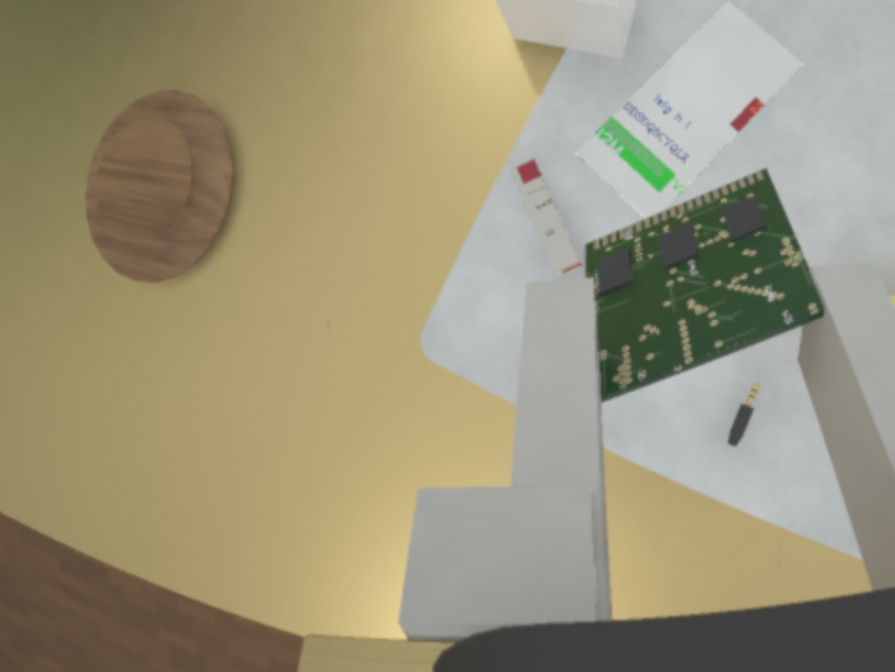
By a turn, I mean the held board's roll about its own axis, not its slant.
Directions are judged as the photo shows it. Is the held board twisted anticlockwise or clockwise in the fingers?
Anticlockwise
